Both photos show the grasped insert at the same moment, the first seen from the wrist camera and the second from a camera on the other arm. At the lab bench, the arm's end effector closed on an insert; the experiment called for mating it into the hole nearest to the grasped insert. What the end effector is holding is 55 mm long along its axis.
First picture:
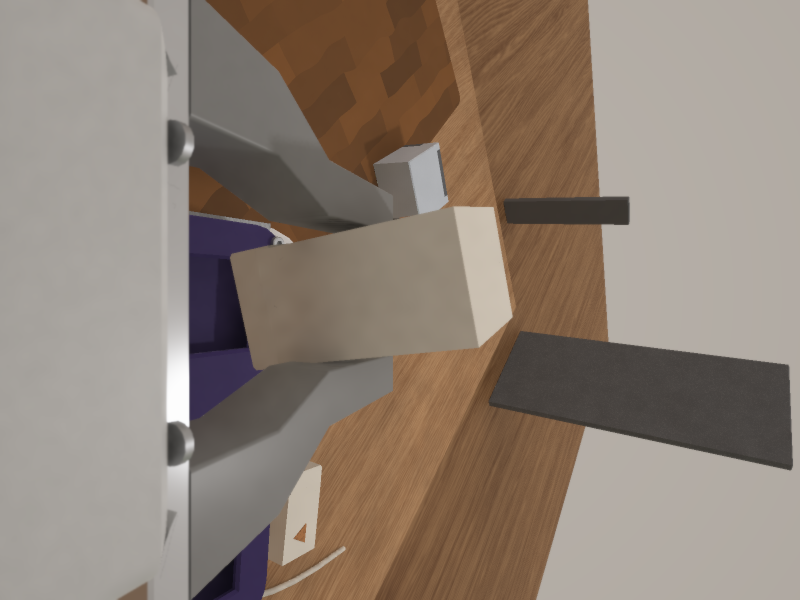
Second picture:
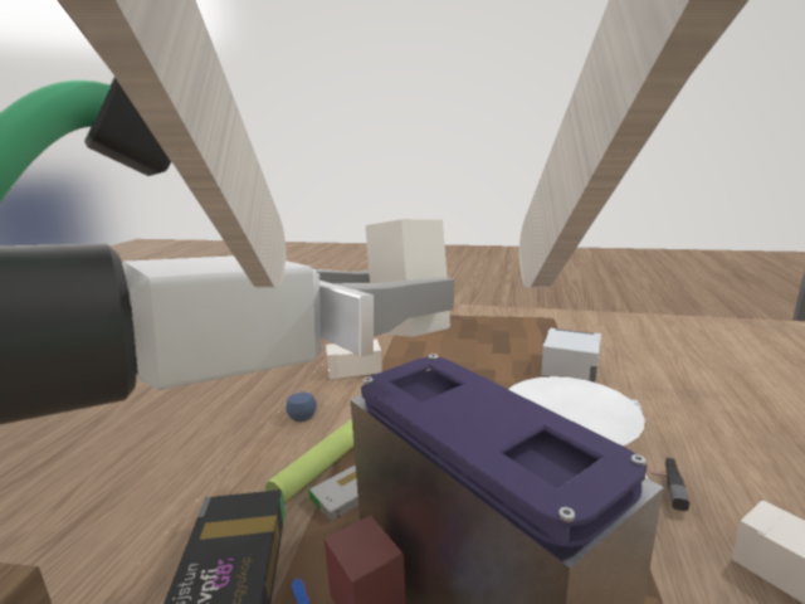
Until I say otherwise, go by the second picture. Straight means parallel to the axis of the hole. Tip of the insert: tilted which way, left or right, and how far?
3° to the right
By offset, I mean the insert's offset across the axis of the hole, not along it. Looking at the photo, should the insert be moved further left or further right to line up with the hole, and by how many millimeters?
Further right, 6.2 mm
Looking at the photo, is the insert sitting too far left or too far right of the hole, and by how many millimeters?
Too far left, 6.2 mm
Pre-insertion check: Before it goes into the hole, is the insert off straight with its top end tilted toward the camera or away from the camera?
Its top end is tilted 14° away from the camera.
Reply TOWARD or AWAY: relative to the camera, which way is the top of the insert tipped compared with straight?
AWAY
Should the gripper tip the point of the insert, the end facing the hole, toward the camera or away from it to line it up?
Away from it
